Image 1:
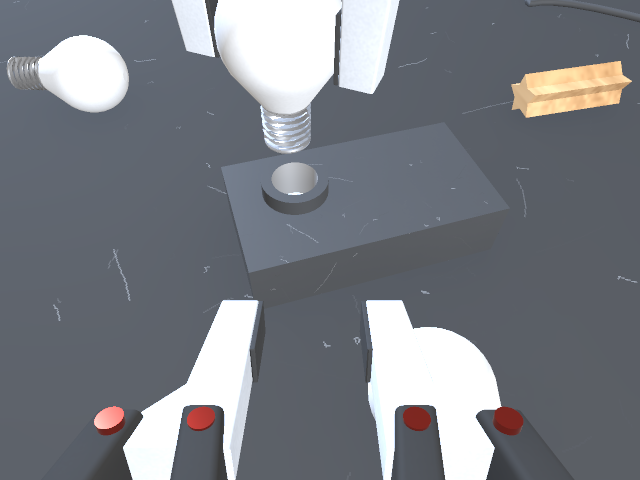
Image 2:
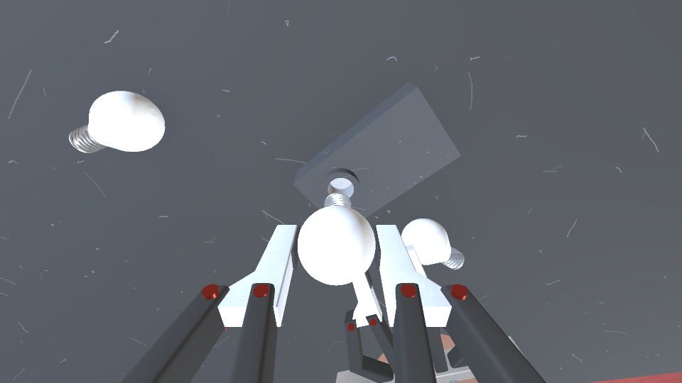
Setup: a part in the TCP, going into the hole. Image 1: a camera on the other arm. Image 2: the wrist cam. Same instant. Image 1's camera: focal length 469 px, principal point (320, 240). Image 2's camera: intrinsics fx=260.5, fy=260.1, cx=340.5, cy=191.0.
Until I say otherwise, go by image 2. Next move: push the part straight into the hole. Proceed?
Not yet. Shift the part 0.16 cm right. Then guide it straight in.
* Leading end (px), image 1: (287, 139)
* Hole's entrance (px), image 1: (294, 178)
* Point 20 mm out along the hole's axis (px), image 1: (292, 126)
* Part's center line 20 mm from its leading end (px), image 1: (284, 78)
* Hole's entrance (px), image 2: (340, 189)
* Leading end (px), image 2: (337, 203)
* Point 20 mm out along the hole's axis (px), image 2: (340, 208)
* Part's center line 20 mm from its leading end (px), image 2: (337, 226)
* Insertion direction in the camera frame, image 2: [0.00, -0.48, 0.88]
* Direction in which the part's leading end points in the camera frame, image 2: [0.00, -0.47, 0.88]
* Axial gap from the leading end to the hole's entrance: 1.50 cm
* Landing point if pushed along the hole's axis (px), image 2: (338, 189)
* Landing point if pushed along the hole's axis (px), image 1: (290, 177)
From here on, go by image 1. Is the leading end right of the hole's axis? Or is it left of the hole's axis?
Left
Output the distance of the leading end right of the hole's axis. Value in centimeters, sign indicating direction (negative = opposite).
-0.15
